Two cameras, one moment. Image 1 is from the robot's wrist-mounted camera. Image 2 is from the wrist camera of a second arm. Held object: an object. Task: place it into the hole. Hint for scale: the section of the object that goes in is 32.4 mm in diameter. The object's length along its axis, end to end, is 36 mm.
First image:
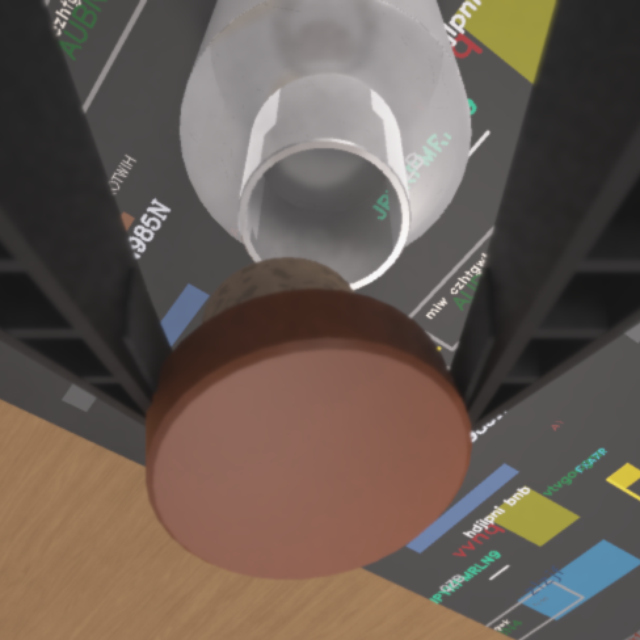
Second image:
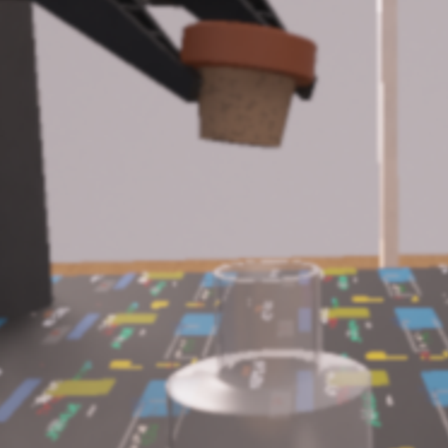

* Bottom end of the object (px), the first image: (282, 327)
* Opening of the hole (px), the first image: (324, 222)
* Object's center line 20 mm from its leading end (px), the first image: (298, 401)
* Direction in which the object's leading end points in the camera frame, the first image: [-0.16, -0.62, 0.76]
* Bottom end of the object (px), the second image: (239, 143)
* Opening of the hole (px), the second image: (266, 270)
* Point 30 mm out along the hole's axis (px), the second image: (264, 184)
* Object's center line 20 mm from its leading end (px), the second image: (245, 84)
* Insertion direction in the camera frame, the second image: [0.01, 0.99, 0.16]
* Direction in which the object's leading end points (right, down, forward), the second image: [-0.11, 0.99, 0.05]
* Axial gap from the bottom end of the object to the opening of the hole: 43.9 mm
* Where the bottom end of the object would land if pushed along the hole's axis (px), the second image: (244, 271)
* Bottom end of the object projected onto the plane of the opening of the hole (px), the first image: (292, 205)

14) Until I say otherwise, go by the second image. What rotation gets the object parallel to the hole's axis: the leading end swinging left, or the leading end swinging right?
Right

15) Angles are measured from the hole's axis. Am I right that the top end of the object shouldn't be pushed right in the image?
Yes

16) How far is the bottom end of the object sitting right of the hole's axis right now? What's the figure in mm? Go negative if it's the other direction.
-7.8

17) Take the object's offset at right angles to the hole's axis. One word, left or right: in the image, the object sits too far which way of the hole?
left

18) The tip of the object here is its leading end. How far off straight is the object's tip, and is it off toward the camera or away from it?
6°, toward the camera

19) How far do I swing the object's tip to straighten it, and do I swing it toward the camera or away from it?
6°, away from the camera
